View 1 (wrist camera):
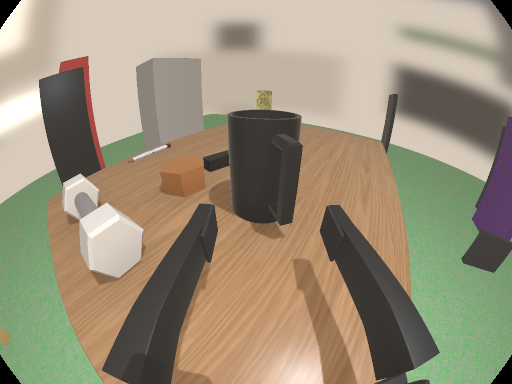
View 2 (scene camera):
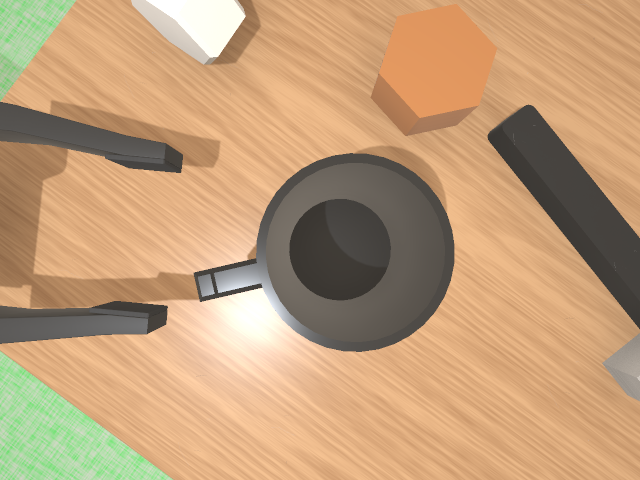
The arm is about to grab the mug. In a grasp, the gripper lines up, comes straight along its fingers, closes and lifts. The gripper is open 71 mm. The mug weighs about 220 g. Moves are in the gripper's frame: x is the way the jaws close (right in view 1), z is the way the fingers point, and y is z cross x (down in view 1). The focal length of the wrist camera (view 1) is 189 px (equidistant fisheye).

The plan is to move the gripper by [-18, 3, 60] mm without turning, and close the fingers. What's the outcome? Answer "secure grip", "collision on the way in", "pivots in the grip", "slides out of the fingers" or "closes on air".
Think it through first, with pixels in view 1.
Open fingertips: [209, 179] and [285, 179]
Their height above the table: 49 mm
Way in: a finger hits the mug at [289, 207].
Answer: collision on the way in

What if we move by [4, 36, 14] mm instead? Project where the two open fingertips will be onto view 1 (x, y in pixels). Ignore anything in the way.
[228, 240] and [312, 240]

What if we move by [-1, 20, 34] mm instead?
[224, 210] and [306, 211]

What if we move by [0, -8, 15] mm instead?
[219, 195] and [319, 196]
